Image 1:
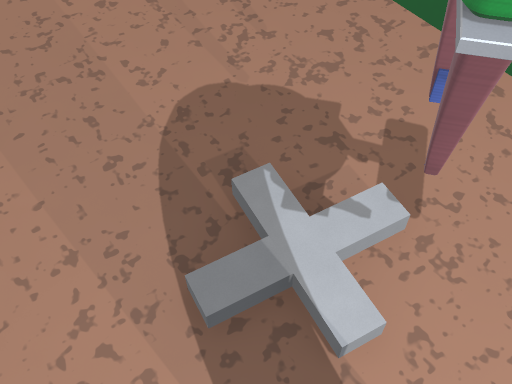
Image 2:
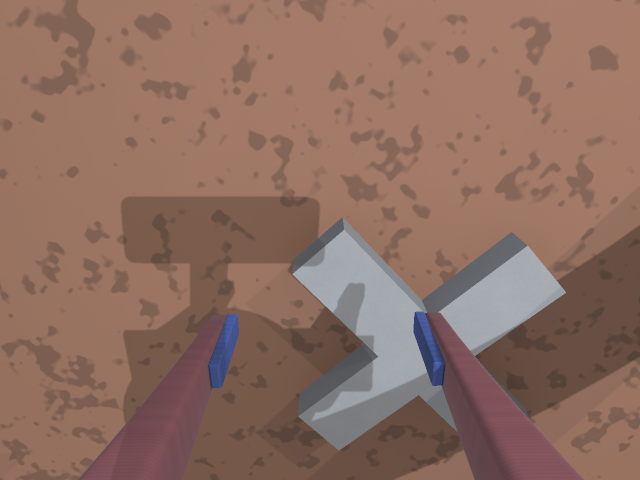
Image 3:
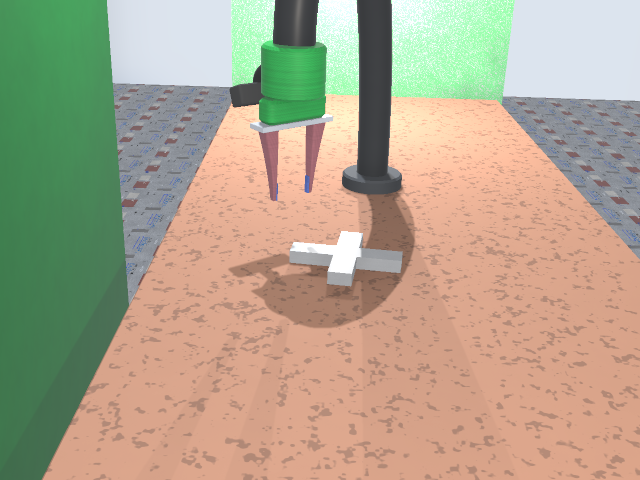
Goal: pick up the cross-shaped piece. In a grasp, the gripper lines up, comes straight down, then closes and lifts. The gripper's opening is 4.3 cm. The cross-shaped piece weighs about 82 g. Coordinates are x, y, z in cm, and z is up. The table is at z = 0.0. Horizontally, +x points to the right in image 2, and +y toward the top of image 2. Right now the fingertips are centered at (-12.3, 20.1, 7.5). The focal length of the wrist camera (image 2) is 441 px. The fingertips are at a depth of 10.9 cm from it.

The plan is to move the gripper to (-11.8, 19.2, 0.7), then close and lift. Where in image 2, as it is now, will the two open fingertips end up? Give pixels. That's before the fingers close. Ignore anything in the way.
(282, 250) and (390, 248)

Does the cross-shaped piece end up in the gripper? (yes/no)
no

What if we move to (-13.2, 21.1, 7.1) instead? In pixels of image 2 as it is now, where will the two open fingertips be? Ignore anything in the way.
(199, 277) and (373, 275)

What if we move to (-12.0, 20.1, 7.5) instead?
(249, 323) and (424, 321)
